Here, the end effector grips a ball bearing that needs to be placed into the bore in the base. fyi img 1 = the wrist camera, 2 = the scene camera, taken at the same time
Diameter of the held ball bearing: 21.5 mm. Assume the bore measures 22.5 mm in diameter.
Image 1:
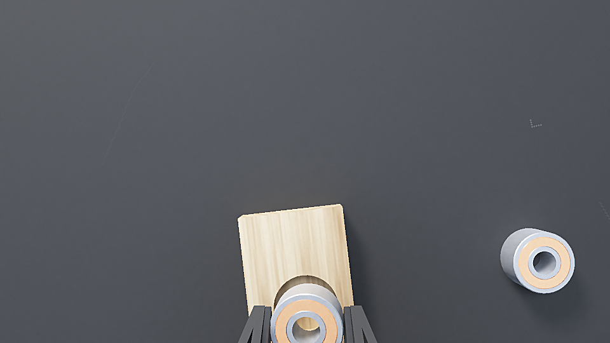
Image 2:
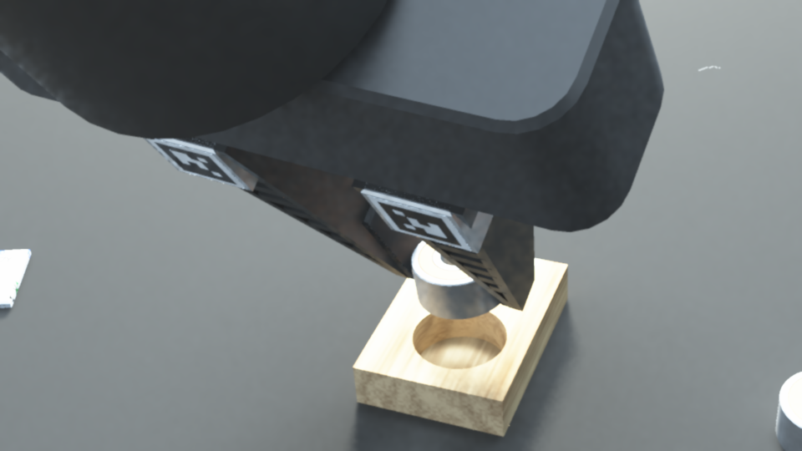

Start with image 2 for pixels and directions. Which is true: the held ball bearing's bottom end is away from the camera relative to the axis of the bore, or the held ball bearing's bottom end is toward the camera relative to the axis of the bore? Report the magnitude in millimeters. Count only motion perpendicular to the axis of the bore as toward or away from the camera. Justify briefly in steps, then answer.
Image 2: leading end at x=463, y=289, bore at x=459, y=336
Image 1: leading end at x=309, y=317, bore at x=306, y=307
Let g be the gap along the axis, d the offset away from image 2's camera, and s the offset to the right in image 2
s ≈ 1.6 mm
In image 2 it looks 10.8 mm out along the axis: 0.75 g + 0.67 d = 10.8
In image 1 it looks 2.9 mm out along the axis: 0.31 g - 0.83 d - 0.47 s = 2.9
Solving: g = 13.7 mm, d = 0.7 mm
Final answer: away, 0.7 mm

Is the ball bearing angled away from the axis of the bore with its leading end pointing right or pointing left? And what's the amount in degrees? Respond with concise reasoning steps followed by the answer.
Leading end at x=463, y=289
10 mm back along its center line: x=457, y=254
If it were straight, that would be at x=461, y=255
The difference has a component of 3.9 px left
At about 4.43 px/mm, that's 3.9 / 4.43 = 0.9 mm
Its rear end leans asin(0.9 / 10) = 5° that way, so its leading end points right
Final answer: right, 5 deg
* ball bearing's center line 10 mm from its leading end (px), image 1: x=306, y=330
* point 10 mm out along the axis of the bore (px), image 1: x=305, y=317
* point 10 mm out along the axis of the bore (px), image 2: x=457, y=304
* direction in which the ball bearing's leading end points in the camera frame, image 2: [0.16, 0.80, 0.58]
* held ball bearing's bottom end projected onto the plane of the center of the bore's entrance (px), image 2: x=466, y=333
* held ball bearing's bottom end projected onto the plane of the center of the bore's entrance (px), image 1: x=308, y=303
